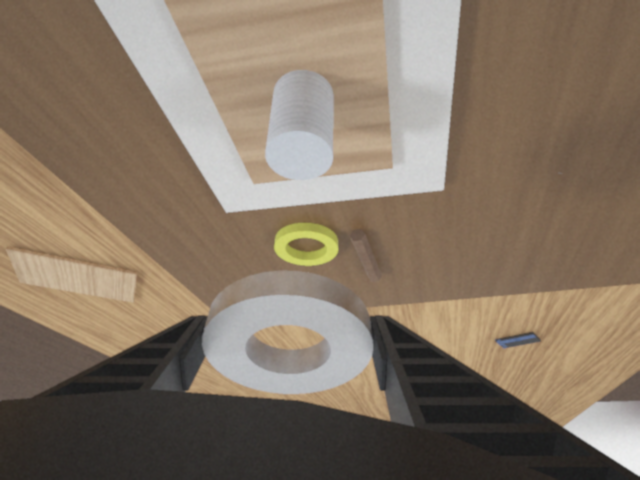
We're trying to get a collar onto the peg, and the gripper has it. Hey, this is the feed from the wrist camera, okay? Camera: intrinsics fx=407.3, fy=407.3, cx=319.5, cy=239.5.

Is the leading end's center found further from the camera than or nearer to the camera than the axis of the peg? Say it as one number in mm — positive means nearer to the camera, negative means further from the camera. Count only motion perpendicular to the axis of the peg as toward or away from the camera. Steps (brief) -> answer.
Leading end at [289, 326], peg at [299, 157]
Gap along the axis ≈ 50.5 mm
Pushed straight on, it lands at [299, 183]
Its miss has a component of 26.3 px further from the camera
Scale that way ≈ 2.14 px/mm
Offset = 26.3 / 2.14 = 12.3 mm
=> -12.3
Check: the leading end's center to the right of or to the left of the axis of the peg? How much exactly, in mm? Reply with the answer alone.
0.7 mm right
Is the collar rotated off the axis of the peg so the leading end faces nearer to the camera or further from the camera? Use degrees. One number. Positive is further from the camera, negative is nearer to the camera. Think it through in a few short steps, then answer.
Leading end at [289, 326]
10 mm back along its center line: [287, 358]
If it were straight, that would be at [287, 363]
The difference has a component of 3.2 px nearer to the camera
At about 1.21 px/mm, that's 3.2 / 1.21 = 2.6 mm
Its rear end leans asin(2.6 / 10) = 15° that way, so its leading end points further from the camera
=> 15
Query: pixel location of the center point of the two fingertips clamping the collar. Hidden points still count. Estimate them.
[290, 329]
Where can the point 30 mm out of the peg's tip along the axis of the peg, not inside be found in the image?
[293, 236]
